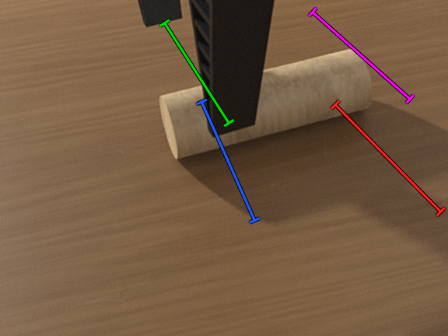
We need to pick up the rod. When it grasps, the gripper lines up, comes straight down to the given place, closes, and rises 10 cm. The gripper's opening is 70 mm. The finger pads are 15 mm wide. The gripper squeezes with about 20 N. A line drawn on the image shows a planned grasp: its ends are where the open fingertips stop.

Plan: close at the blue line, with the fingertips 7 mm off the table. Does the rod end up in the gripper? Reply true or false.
true
